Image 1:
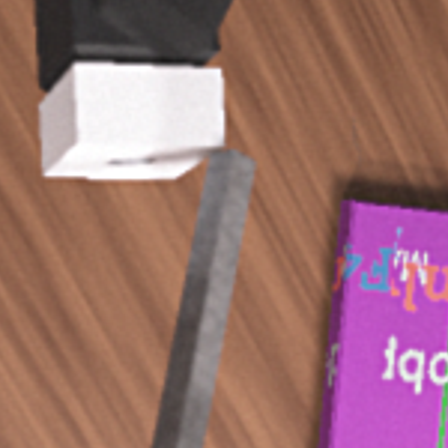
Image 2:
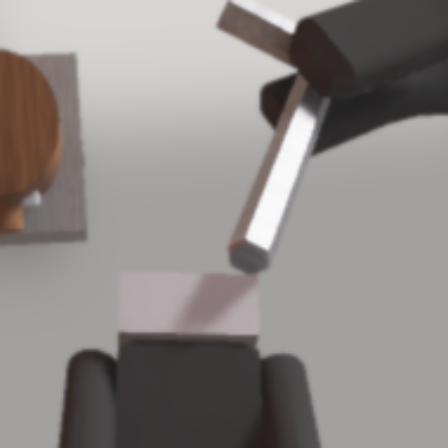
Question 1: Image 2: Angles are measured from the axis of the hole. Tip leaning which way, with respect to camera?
Toward the camera.

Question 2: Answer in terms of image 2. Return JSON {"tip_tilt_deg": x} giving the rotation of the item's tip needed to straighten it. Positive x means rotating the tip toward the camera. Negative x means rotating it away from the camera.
{"tip_tilt_deg": -22}

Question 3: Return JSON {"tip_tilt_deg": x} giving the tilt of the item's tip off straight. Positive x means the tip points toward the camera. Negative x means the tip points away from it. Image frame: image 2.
{"tip_tilt_deg": 22}

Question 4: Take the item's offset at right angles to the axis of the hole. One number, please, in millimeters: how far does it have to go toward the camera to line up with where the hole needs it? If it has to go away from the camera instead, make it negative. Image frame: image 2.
-7.6 mm

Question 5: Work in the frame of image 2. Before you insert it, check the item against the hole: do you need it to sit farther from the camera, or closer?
Farther

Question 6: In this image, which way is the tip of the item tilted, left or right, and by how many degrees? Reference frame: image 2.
Left, 15 degrees

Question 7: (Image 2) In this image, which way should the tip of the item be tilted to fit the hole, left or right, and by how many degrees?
Right, 15 degrees

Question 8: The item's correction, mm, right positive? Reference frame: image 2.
-7.0 mm

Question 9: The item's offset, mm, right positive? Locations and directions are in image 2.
7.0 mm

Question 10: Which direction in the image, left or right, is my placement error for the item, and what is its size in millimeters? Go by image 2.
Right, 7.0 mm
